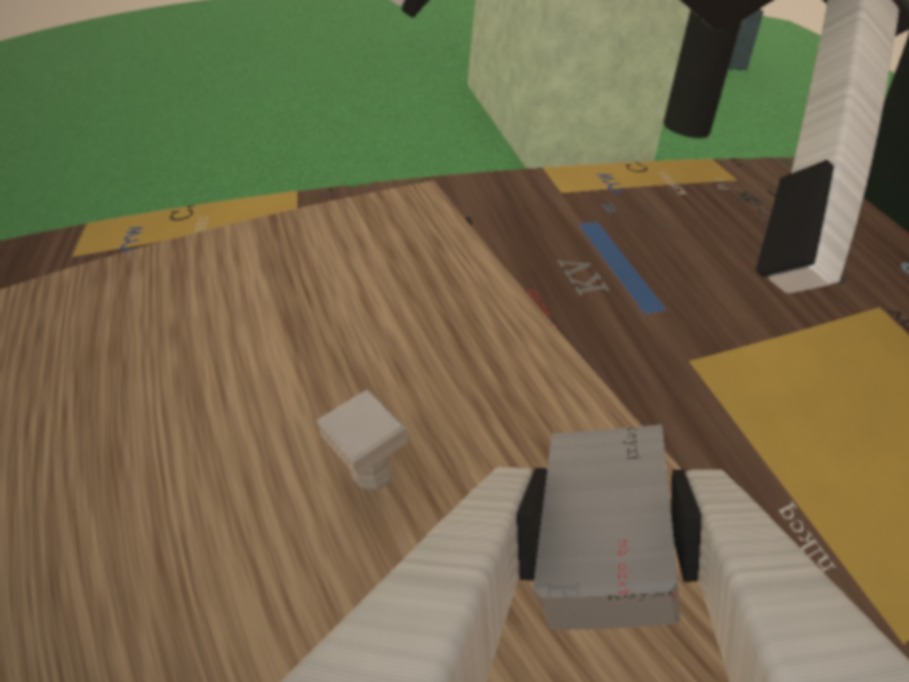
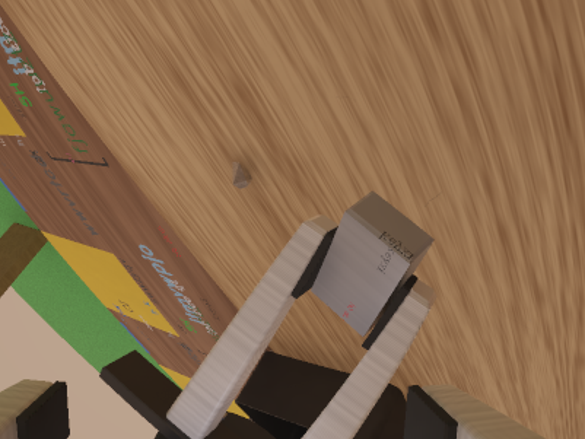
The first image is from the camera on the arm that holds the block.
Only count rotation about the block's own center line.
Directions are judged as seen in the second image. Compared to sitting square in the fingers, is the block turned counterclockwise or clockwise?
Clockwise

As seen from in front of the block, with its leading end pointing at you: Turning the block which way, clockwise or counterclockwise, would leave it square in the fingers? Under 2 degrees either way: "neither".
Counterclockwise
